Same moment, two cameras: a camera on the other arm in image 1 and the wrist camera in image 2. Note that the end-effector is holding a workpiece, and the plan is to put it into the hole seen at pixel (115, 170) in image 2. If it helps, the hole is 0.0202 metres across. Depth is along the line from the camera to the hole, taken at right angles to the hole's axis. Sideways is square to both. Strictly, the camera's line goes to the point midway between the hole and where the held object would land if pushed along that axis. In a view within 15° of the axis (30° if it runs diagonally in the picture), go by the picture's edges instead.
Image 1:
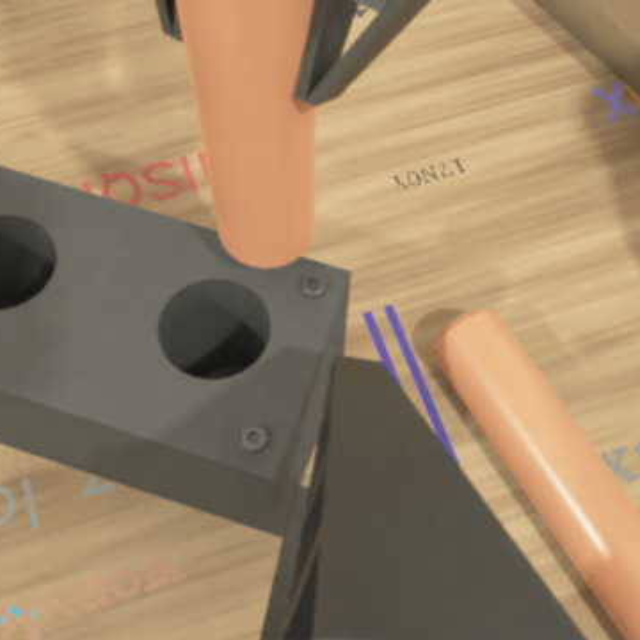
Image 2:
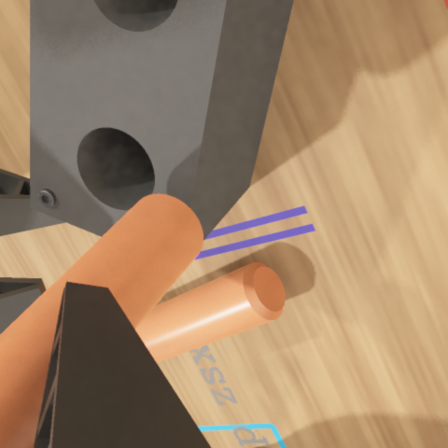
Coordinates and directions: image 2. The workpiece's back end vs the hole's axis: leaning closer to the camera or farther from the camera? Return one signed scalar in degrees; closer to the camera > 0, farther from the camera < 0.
0.0
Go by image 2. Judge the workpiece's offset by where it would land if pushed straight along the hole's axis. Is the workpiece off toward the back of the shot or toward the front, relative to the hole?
Toward the front
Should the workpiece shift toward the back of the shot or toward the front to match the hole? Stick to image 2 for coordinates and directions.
Toward the back
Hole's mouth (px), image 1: (214, 328)
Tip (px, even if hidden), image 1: (267, 232)
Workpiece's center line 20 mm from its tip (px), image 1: (260, 157)
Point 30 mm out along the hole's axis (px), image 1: (191, 229)
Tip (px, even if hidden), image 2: (170, 225)
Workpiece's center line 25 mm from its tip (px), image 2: (112, 288)
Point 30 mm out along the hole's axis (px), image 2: (39, 235)
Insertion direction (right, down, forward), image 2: [0.54, -0.57, 0.62]
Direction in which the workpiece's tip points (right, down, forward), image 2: [0.54, -0.57, 0.62]
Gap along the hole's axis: 6.5 mm
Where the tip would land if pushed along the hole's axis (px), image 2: (184, 211)
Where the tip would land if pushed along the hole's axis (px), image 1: (269, 252)
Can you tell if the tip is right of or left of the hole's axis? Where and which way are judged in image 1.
Right
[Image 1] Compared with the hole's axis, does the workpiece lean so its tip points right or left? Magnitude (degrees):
0.0°
